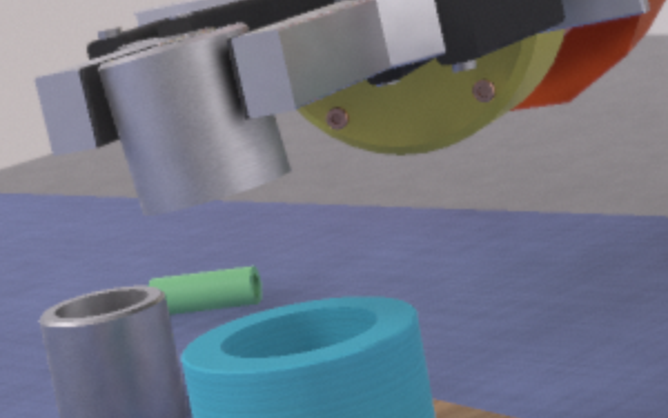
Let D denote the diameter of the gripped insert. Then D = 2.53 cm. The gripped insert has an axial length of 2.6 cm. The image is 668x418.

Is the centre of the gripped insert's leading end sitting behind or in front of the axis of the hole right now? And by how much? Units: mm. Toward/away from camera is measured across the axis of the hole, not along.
5 mm behind

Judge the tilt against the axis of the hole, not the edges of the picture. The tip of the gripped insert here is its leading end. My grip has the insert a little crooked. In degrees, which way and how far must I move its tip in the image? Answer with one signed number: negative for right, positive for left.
6°

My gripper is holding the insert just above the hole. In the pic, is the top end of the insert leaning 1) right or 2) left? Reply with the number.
2

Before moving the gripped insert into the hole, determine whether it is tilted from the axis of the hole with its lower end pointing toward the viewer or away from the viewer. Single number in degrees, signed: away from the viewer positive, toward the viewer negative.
-6

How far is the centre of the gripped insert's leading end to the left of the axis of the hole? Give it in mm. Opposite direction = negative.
9

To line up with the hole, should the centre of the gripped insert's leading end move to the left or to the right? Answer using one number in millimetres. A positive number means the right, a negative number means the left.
9

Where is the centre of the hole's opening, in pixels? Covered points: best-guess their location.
(299, 331)

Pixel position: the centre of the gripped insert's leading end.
(217, 192)

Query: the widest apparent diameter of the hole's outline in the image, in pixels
160

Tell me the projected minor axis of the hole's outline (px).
41

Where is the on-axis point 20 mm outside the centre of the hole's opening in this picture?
(277, 215)

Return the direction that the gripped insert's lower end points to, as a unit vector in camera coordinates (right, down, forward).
[0.28, 0.96, 0.09]

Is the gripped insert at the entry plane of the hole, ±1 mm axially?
no

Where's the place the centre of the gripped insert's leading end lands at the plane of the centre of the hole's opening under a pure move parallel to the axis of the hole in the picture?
(245, 335)
